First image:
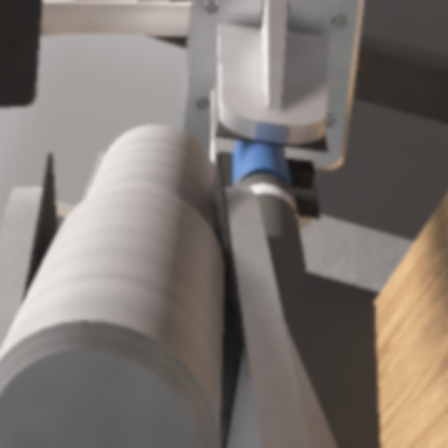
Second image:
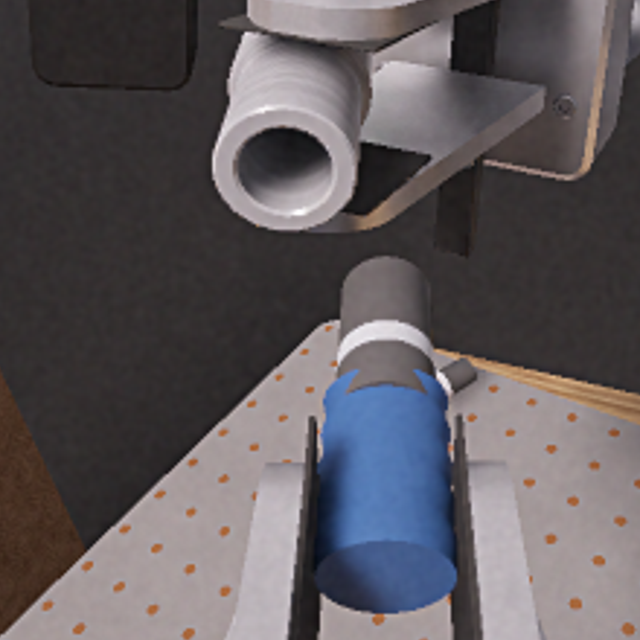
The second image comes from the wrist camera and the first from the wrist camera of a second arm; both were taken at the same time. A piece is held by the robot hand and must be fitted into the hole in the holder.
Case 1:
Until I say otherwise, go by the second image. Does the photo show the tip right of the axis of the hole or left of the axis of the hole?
right
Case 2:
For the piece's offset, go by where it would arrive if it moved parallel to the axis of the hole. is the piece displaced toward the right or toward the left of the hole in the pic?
toward the right
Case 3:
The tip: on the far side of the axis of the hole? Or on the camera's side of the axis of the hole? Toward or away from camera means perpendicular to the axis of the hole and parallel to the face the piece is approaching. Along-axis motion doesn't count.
far side
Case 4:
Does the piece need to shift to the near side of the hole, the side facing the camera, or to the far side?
near
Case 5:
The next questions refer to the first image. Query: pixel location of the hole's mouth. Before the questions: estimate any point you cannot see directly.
(158, 179)
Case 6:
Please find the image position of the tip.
(268, 270)
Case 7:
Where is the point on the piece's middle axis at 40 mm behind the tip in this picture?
(259, 163)
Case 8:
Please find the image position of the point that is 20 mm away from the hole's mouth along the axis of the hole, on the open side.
(170, 131)
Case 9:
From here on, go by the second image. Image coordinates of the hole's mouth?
(285, 172)
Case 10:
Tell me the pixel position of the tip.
(386, 290)
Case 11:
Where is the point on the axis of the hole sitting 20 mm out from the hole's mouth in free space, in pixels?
(267, 261)
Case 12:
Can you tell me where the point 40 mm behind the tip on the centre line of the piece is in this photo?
(385, 531)
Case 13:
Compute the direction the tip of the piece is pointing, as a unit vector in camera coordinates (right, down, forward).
[-0.02, -0.47, 0.88]
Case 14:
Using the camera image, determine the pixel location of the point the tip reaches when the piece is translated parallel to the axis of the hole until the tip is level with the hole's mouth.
(386, 290)
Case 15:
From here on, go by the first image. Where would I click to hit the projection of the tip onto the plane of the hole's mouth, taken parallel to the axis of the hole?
(268, 270)
